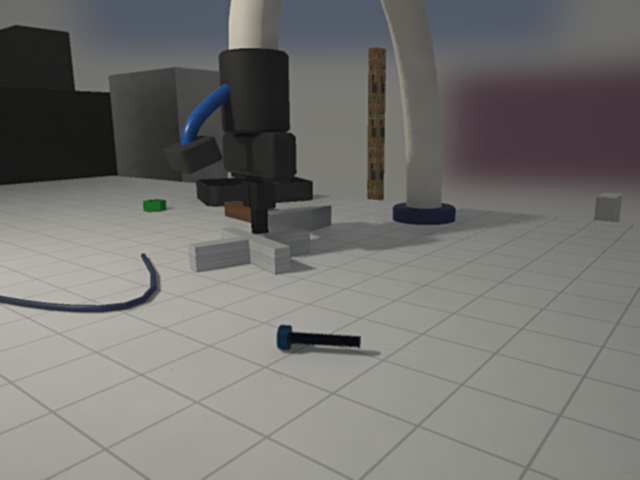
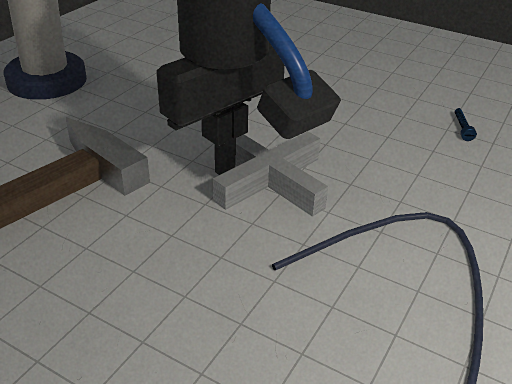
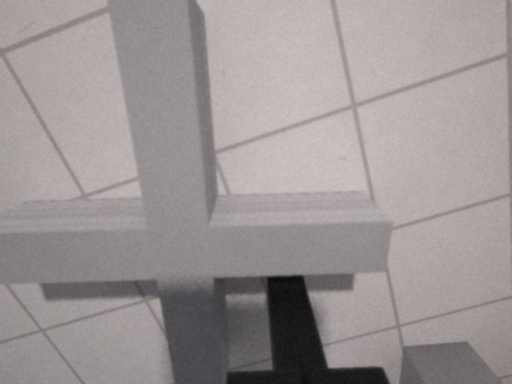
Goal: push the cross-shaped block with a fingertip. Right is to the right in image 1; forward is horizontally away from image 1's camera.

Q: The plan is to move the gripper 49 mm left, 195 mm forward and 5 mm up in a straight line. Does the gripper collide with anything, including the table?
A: Yes
